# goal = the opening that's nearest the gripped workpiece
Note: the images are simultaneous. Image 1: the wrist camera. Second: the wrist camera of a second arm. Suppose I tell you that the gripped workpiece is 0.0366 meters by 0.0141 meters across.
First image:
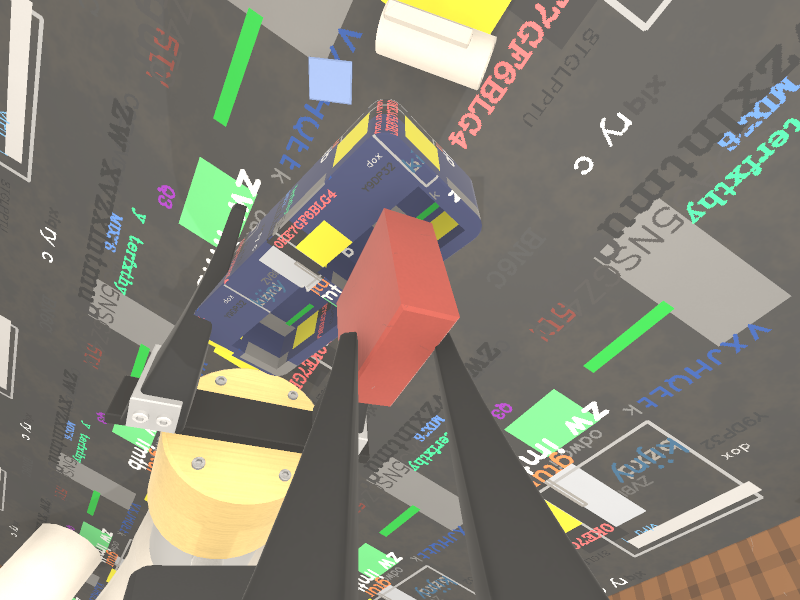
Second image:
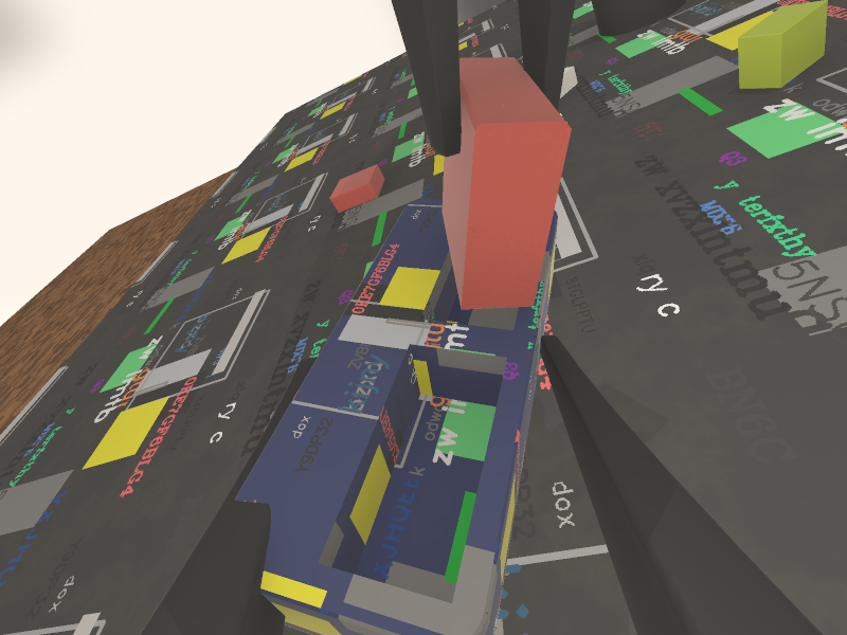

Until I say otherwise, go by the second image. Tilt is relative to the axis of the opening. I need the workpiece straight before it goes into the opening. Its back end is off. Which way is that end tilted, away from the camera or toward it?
Away from the camera.

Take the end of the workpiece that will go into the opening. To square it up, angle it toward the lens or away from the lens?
Away from the lens

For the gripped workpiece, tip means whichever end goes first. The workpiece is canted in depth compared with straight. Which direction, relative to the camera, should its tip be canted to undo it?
Away from the camera

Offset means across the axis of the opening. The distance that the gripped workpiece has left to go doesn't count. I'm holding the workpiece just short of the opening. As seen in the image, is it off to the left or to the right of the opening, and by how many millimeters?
To the left, 0.9 mm

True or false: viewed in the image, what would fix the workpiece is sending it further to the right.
True

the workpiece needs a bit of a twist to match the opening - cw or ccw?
cw

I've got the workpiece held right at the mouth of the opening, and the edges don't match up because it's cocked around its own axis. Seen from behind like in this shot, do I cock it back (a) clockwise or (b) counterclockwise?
a

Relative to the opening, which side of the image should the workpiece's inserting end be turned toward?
Right

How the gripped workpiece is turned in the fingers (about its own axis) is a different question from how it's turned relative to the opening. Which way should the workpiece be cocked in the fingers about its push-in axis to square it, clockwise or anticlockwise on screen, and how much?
anticlockwise, 27.6°

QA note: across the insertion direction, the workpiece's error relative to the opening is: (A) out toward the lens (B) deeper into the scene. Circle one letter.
A

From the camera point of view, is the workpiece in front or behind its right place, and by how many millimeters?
In front, 2.5 mm

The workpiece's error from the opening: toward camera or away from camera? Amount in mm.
Toward camera, 2.5 mm.
